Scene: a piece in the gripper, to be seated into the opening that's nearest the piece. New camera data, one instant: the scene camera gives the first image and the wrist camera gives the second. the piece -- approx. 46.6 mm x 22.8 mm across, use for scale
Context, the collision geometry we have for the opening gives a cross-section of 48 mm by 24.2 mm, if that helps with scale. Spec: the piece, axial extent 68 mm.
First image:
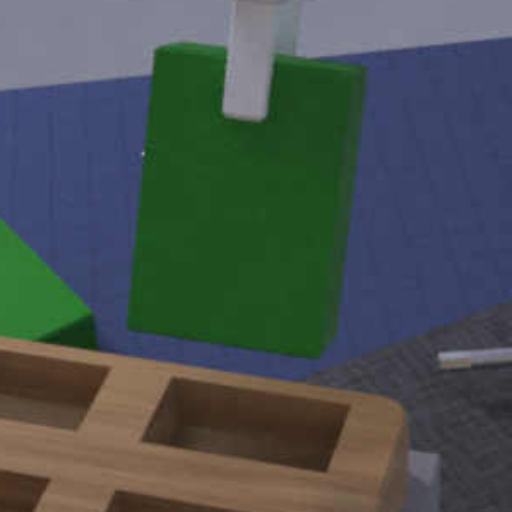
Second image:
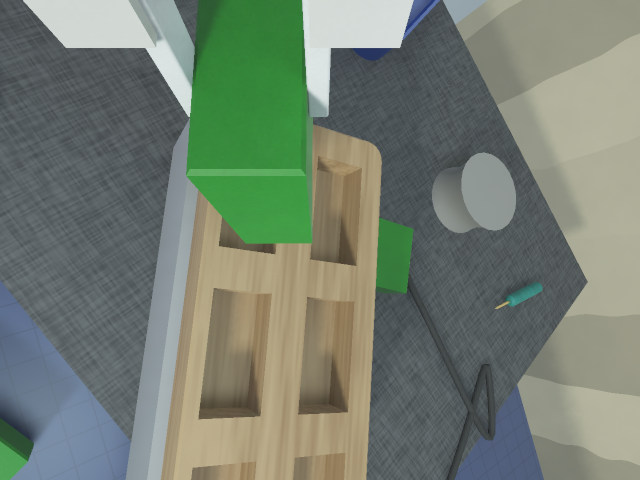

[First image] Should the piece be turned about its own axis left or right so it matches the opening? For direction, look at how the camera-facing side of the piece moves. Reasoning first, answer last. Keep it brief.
Across its leading end, its midline runs from (143, 321) to (323, 349)
Matched to the opening, that would run from (145, 320) to (322, 351)
So it's rolled about 4° right
So: left
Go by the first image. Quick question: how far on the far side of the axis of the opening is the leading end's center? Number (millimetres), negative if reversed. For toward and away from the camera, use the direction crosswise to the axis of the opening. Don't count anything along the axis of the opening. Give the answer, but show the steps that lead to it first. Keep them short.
The first image: leading end at (232, 335), opening at (246, 423)
The second image: leading end at (280, 180), opening at (253, 193)
Let g be the gap along the axis, d the offset away from the first image's camera, and s the offset to the right in the first image
s ≈ -1.4 mm
In the first image it looks 21.0 mm out along the axis: 0.72 g + 0.69 d = 21.0
In the second image it looks 10.6 mm out along the axis: 0.4 g - 0.85 d + 0.33 s = 10.6
Solving: g = 28.7 mm, d = 0.5 mm
So: 0.5
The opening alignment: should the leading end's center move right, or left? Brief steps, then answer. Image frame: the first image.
Leading end at (232, 335), opening at (246, 423)
Gap along the axis ≈ 28.6 mm
Pushed straight in, it lands at (240, 422)
Its miss has a component of 5.6 px left
Scale that way ≈ 4.02 px/mm
Offset = 5.6 / 4.02 = 1.4 mm
So: right
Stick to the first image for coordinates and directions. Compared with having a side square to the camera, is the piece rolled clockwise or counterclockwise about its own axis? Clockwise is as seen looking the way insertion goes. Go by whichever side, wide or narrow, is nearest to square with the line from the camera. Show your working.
Across its leading end, its midline runs from (143, 321) to (323, 349)
Square to the camera, that would run from (139, 326) to (325, 345)
So it's rolled about 12° clockwise
So: clockwise
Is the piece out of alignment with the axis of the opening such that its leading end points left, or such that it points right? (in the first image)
left
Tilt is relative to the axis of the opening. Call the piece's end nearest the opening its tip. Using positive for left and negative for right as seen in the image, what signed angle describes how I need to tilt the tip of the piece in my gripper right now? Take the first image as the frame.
-11°
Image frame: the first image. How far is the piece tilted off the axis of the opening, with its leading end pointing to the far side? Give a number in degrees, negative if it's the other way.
-27
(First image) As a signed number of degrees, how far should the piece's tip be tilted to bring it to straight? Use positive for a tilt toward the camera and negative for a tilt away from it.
-27°
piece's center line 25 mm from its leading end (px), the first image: (244, 233)
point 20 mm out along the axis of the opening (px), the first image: (241, 363)
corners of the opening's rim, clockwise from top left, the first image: (171, 376), (351, 404), (326, 473), (139, 441)
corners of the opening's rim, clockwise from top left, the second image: (232, 132), (285, 146), (275, 254), (218, 246)
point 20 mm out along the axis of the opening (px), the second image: (272, 181)
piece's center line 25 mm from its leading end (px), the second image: (272, 151)
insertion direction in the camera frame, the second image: [-0.48, 0.12, 0.87]
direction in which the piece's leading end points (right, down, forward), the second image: [0.00, 0.20, 0.98]
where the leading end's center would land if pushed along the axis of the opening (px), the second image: (253, 197)
